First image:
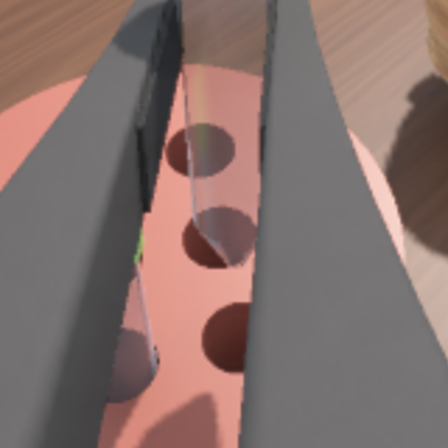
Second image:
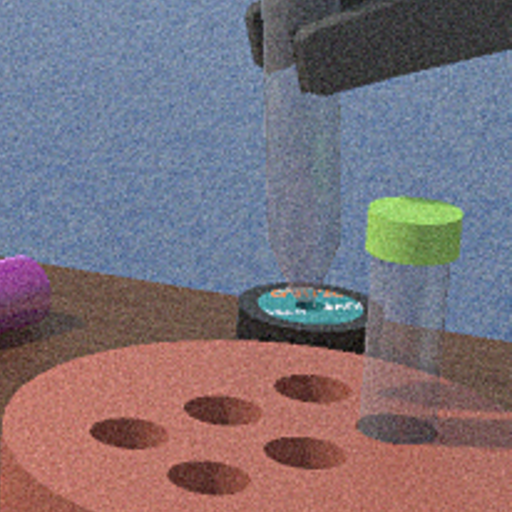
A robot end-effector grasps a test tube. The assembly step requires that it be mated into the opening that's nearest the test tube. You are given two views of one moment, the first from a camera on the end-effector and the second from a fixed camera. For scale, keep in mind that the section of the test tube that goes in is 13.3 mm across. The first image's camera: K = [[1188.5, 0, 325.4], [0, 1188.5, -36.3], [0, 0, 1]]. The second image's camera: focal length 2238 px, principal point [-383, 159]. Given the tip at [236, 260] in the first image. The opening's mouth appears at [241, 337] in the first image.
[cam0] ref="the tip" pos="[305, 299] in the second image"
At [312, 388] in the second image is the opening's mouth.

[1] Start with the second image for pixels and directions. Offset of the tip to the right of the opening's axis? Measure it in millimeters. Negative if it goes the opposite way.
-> -3
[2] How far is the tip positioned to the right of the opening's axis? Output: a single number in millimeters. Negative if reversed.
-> -3
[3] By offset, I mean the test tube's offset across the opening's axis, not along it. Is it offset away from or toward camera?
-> Toward
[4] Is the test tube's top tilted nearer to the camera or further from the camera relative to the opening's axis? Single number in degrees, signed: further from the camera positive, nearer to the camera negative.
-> -2
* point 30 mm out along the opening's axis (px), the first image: [233, 234]
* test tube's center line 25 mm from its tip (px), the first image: [231, 155]
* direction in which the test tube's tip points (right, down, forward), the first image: [-0.01, 0.81, 0.59]
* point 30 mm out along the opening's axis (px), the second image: [323, 240]
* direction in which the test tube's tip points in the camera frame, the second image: [0.10, 0.95, 0.29]
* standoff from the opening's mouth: 19 mm
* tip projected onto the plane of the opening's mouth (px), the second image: [298, 390]
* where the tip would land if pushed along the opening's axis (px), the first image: [241, 322]
